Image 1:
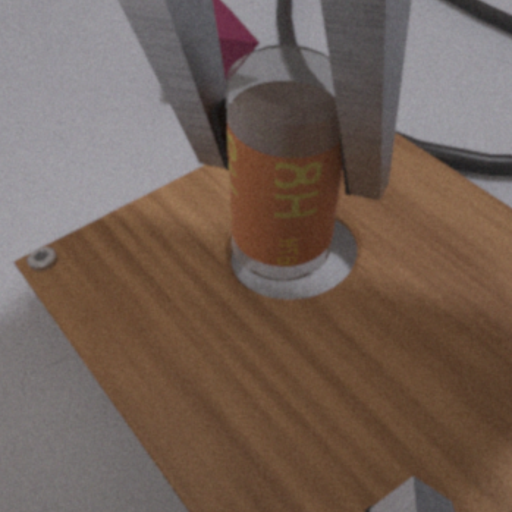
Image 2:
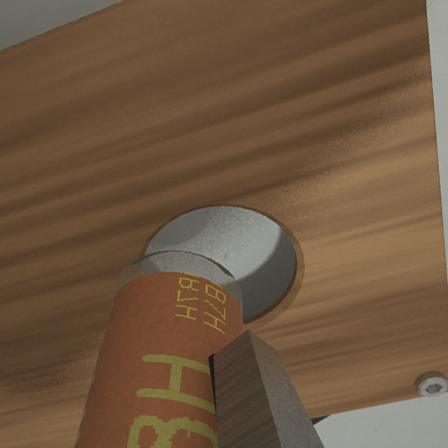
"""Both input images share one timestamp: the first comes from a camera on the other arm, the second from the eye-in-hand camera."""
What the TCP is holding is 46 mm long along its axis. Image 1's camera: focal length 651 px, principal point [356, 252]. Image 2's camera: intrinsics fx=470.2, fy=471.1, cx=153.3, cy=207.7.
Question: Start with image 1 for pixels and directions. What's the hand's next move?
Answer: Swing the gripped part's tail end 7 degrees left and 4 degrees away from the camera, pivoting on its leading end. Move the gripped part 8.9 mm away from the camera. Then push it straight in.
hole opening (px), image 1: [293, 246]
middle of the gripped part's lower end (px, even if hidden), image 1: [281, 247]
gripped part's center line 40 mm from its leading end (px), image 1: [289, 101]
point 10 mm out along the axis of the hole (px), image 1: [290, 216]
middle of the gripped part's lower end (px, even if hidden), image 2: [179, 288]
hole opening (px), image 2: [219, 276]
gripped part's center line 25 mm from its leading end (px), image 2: [163, 425]
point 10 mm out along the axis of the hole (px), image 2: [224, 311]
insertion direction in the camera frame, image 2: [0.03, -0.51, 0.86]
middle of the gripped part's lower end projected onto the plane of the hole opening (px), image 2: [178, 257]
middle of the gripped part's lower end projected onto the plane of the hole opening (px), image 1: [285, 275]
